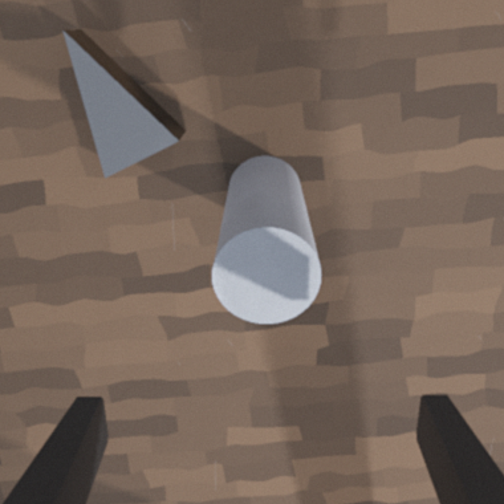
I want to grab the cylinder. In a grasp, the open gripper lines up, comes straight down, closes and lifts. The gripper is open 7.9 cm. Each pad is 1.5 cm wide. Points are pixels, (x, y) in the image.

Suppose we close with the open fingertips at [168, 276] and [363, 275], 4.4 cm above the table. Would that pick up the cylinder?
No.
